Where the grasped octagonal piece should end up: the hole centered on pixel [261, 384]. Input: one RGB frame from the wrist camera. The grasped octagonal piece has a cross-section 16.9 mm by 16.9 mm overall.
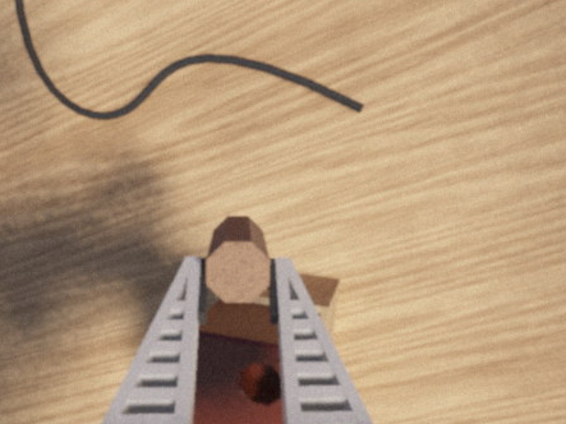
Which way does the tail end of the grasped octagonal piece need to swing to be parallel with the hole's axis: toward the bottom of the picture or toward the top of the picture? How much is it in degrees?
up, 0.8 degrees
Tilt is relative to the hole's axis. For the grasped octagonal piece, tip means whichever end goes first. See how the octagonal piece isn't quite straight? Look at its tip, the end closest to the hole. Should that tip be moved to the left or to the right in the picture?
Right
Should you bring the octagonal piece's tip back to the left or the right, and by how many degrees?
The right, 17.1°
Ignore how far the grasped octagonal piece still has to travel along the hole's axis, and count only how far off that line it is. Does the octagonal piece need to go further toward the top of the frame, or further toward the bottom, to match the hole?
Further toward the bottom
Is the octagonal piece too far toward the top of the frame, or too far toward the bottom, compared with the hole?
Too far toward the top
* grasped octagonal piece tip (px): (238, 240)
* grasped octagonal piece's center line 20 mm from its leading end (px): (238, 254)
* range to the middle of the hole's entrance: 20.5 cm
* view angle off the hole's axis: 31.3 degrees
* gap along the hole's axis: 13.0 mm
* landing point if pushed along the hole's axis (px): (248, 233)
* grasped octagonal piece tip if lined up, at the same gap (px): (252, 400)
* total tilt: 17.1 degrees
